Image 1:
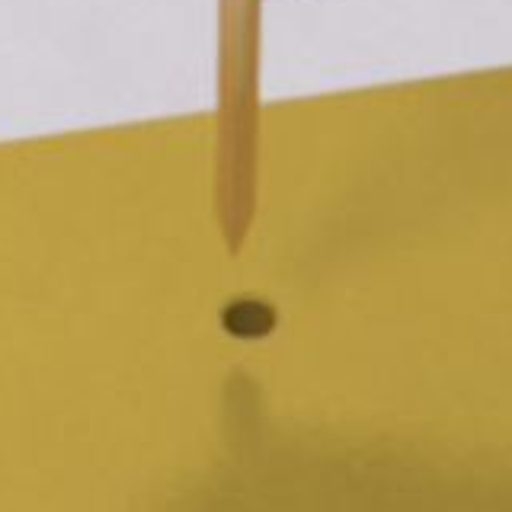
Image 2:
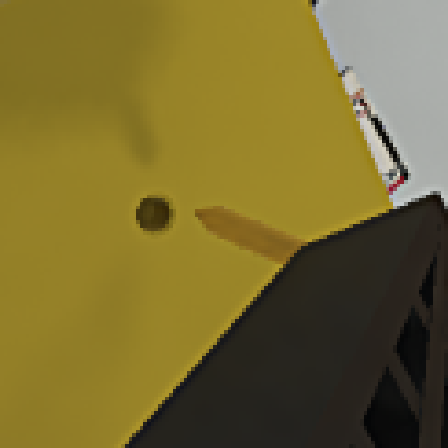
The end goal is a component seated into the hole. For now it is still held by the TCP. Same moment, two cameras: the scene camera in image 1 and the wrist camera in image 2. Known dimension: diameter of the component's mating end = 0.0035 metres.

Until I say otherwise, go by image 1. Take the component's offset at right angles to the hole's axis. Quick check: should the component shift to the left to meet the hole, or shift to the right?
It should shift to the right.
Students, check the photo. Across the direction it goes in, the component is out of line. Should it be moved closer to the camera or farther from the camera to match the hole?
Farther
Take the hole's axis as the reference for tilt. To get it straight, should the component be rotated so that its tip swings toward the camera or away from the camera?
Away from the camera
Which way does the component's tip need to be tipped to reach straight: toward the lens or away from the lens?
Away from the lens, by 5.5°.
